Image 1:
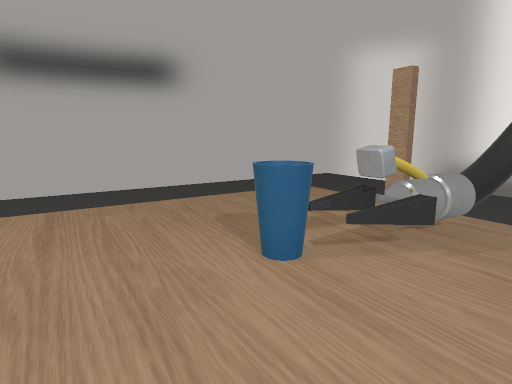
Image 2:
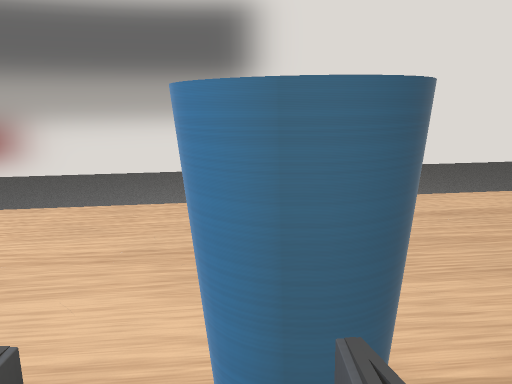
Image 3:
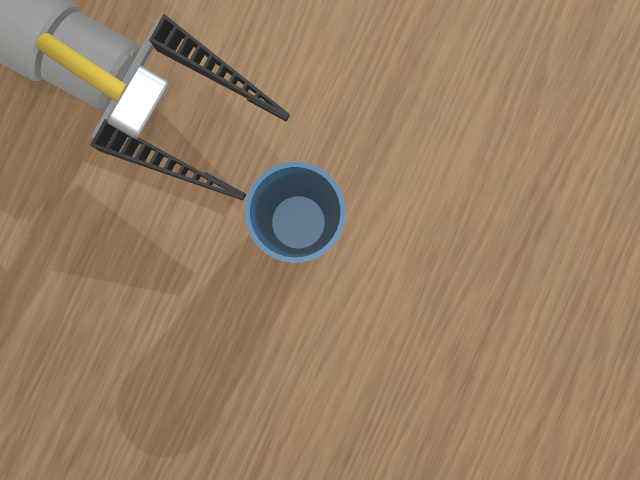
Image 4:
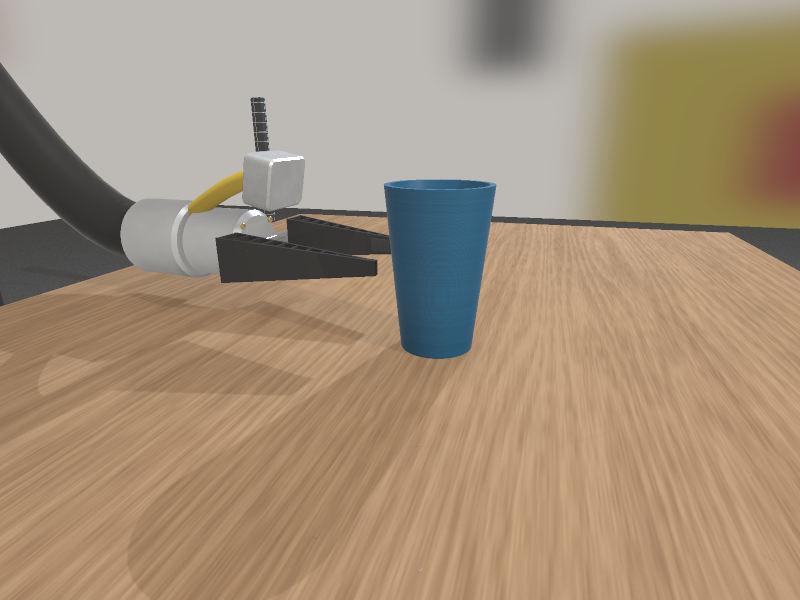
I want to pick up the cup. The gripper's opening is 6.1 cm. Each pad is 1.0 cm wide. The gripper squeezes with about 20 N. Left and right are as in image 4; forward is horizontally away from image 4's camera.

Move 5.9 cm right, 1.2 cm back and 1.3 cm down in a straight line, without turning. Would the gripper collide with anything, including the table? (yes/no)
yes
